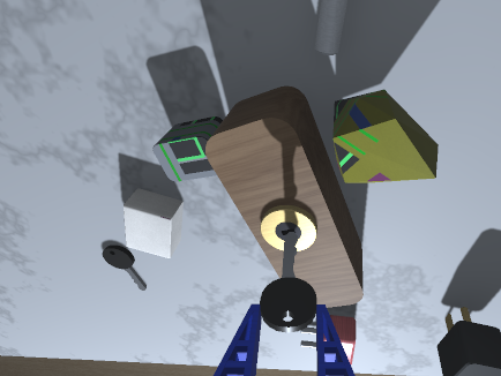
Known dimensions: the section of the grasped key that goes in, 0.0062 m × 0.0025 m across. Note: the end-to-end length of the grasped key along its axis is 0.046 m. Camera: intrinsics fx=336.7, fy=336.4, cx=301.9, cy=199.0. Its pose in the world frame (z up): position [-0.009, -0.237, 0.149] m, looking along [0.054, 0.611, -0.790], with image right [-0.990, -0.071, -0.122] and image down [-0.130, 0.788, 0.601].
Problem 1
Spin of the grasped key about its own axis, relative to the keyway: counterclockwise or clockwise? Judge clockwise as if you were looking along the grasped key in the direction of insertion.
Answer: Clockwise
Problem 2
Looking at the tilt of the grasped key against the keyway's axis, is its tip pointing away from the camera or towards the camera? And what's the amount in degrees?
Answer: Towards, 1°
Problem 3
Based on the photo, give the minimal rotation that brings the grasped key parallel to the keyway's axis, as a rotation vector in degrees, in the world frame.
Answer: [2, 7, 0]
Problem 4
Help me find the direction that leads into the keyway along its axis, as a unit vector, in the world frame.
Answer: [0.00, 0.00, -1.00]
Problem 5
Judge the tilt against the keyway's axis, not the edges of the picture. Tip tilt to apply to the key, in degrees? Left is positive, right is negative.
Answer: -7°
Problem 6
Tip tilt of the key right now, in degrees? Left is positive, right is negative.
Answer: +7°
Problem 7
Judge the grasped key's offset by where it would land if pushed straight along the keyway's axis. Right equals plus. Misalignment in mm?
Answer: 1.8 mm
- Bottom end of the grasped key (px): [291, 233]
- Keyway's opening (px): [288, 231]
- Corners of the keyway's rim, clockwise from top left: [280, 231], [293, 228], [295, 232], [283, 235]
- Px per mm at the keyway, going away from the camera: 1.6
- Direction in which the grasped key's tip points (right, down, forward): [0.01, -0.64, 0.77]
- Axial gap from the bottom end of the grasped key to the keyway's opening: 1.4 mm
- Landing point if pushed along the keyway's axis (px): [292, 231]
